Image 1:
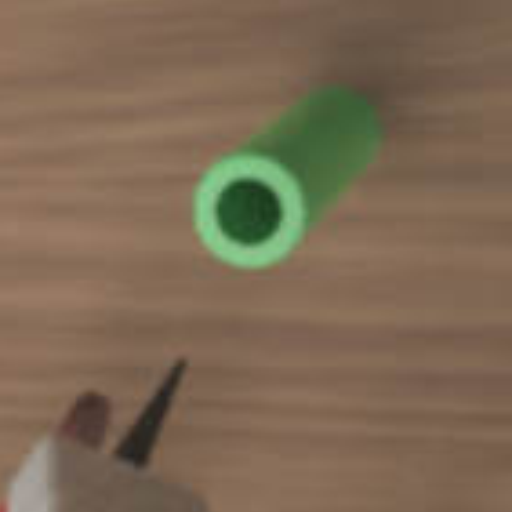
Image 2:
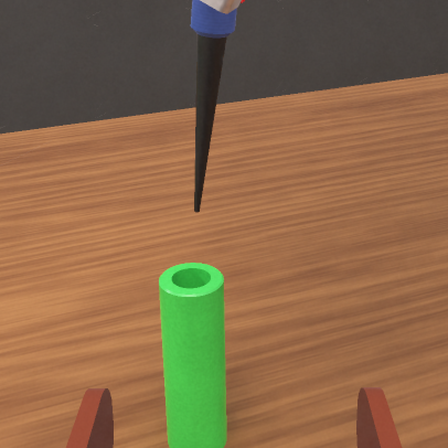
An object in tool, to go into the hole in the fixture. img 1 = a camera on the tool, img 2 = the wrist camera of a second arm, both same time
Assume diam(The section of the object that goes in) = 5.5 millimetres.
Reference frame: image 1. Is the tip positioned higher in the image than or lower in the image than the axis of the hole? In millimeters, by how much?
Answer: 12 mm lower
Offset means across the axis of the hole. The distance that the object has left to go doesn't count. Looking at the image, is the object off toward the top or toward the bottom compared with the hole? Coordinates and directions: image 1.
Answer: It's off toward the bottom of the image.
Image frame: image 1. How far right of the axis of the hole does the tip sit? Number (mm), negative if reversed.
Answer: 0
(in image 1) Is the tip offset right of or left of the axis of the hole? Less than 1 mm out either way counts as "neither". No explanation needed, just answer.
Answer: neither
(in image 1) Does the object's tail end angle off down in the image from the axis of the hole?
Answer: yes
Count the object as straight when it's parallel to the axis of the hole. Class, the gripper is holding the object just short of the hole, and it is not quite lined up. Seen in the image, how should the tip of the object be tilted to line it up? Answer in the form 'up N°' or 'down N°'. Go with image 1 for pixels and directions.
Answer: down 5°
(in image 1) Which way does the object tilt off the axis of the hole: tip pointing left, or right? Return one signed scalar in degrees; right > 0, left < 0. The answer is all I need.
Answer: -5
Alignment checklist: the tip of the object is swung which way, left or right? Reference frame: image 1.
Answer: left
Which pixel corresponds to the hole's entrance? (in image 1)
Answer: (248, 212)
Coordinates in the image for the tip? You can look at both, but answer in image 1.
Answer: (182, 360)
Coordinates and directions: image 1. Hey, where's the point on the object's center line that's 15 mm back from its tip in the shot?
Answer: (151, 419)
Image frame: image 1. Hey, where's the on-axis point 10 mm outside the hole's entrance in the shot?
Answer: (225, 232)
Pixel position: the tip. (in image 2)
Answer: (196, 211)
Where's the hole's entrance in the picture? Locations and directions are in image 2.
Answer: (191, 278)
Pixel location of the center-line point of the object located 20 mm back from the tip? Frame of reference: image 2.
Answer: (204, 120)
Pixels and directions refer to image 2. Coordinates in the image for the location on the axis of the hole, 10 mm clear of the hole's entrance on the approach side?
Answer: (189, 239)
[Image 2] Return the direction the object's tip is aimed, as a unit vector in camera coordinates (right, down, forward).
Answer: [-0.09, 0.89, 0.44]
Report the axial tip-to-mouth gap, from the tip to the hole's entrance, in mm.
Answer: 23
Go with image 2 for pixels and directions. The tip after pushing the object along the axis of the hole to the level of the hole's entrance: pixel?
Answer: (200, 306)
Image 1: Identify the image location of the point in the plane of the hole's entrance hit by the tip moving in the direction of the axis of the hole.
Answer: (237, 302)
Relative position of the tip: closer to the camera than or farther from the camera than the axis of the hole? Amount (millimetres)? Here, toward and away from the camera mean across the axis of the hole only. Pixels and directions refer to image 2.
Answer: 12 mm closer
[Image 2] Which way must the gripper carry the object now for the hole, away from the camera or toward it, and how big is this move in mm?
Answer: Away from the camera, 12 mm.
